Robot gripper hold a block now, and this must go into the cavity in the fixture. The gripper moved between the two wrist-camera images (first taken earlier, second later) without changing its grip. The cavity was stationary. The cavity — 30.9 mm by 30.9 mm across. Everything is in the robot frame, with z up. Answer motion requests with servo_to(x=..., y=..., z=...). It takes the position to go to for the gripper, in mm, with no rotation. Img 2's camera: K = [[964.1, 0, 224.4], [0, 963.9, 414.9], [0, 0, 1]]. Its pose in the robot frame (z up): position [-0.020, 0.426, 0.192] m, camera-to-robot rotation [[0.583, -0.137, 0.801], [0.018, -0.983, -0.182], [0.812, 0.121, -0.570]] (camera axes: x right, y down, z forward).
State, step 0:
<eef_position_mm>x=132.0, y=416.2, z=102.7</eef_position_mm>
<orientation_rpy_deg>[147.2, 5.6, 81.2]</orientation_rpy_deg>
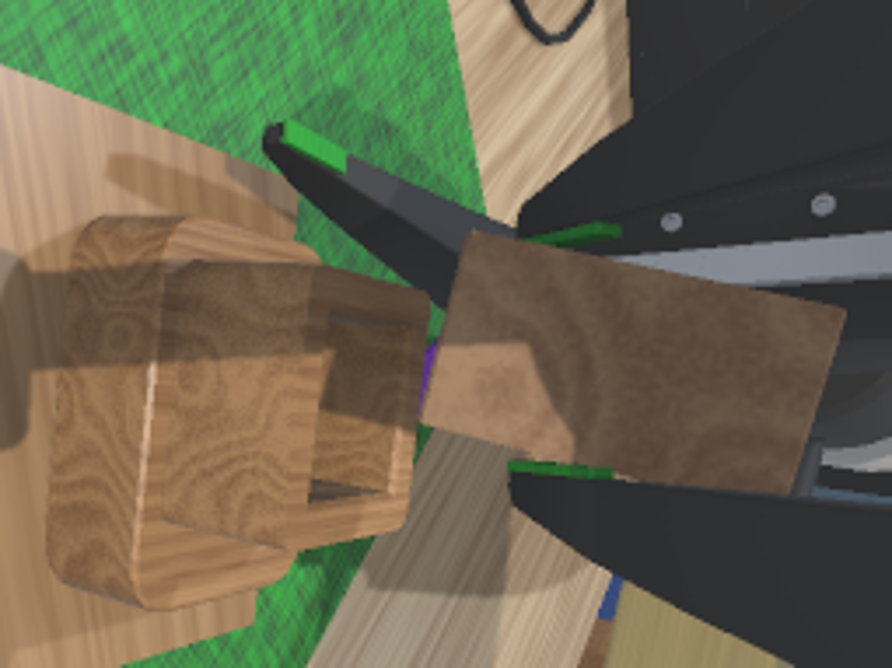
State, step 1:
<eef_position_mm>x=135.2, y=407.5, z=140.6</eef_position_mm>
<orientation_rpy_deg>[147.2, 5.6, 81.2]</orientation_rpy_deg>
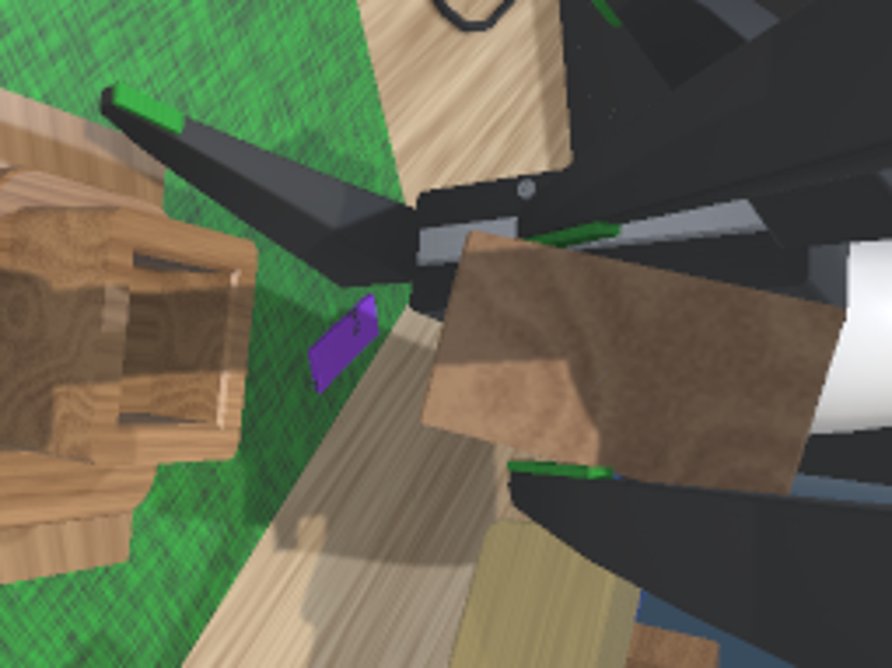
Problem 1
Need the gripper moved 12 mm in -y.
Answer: servo_to(x=135.2, y=395.5, z=140.6)
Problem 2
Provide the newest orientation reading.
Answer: [147.2, 5.6, 81.2]
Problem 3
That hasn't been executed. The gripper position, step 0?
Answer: x=132.0, y=416.2, z=102.7
